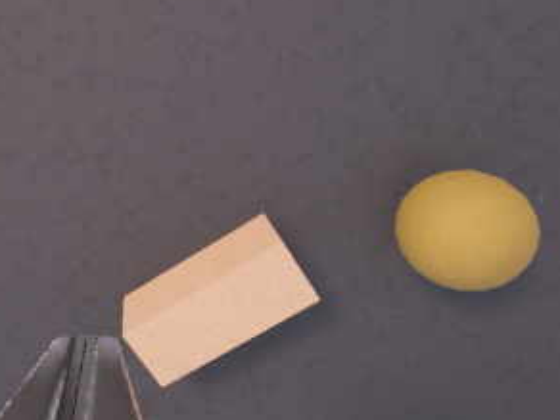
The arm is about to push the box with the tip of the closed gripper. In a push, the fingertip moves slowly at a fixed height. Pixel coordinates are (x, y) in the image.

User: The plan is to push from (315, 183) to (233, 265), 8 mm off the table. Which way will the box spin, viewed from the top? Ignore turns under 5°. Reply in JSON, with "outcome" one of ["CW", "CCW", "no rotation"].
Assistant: {"outcome": "no rotation"}
